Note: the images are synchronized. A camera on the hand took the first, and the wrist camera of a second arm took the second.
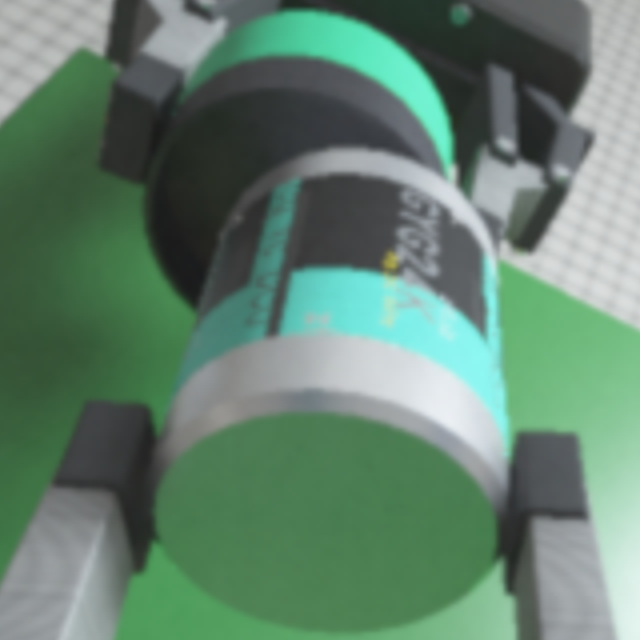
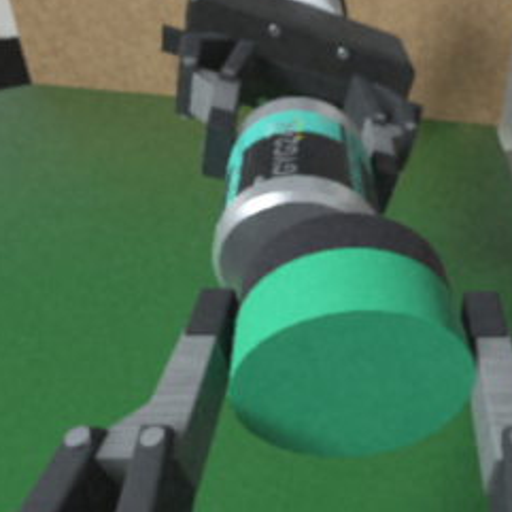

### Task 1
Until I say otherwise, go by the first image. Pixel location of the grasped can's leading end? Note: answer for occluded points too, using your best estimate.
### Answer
(359, 273)

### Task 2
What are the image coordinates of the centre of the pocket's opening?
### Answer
(297, 238)

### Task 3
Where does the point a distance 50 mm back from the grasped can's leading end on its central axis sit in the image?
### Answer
(337, 454)

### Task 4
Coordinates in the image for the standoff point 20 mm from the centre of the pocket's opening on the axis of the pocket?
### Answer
(285, 297)

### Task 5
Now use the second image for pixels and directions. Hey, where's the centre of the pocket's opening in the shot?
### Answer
(346, 298)

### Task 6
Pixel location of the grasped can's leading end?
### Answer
(302, 270)

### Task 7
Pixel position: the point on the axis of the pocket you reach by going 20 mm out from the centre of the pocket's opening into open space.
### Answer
(342, 256)

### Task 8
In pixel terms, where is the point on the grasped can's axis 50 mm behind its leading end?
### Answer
(302, 184)

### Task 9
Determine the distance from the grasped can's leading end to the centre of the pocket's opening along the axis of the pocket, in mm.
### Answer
10.0 mm

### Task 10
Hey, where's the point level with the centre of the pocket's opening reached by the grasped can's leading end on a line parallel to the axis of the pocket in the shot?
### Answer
(303, 292)

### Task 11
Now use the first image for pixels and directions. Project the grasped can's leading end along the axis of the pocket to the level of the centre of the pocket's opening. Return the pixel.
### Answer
(363, 245)

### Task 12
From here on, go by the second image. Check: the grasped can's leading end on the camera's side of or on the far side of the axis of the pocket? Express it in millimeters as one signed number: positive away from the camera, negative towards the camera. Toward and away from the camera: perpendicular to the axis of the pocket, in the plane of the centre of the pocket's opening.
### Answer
-3.4

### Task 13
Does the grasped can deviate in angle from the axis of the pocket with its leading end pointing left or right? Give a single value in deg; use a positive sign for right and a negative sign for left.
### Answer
0

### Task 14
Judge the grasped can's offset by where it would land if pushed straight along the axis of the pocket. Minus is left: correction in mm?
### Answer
12.7 mm

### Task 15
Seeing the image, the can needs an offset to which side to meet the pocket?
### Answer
The right

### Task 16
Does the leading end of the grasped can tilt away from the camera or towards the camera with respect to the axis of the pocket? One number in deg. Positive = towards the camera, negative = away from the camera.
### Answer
0
